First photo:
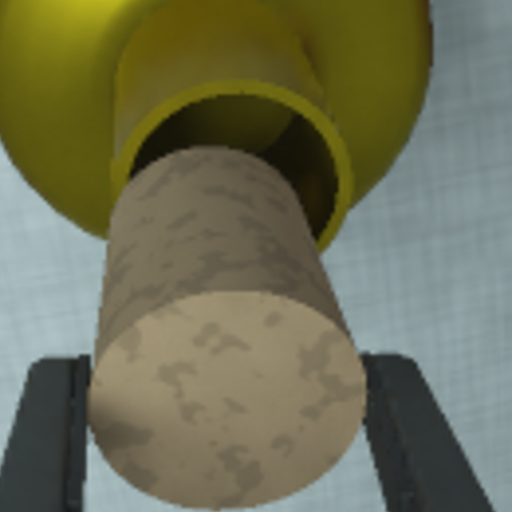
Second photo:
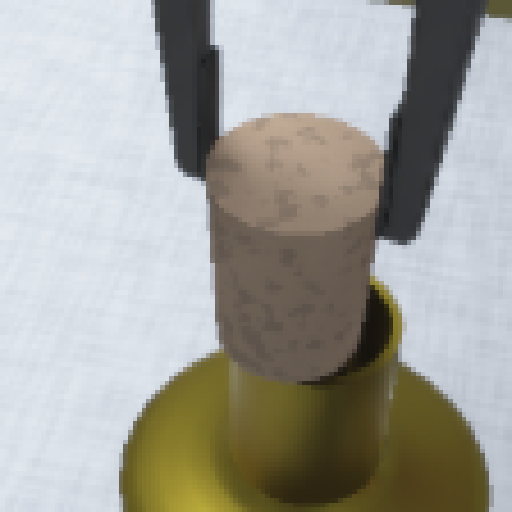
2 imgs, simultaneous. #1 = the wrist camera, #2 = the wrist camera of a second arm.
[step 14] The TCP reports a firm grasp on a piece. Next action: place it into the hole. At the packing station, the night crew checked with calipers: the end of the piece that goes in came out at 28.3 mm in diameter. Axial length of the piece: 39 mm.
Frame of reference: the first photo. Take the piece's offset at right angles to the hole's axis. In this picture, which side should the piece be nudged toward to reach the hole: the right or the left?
It should be nudged toward the right.
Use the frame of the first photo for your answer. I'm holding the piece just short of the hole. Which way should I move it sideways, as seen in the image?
Right.
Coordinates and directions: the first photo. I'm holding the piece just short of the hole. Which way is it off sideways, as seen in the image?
Left.
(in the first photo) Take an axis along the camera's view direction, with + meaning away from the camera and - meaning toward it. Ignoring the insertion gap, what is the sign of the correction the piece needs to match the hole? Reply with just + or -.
-
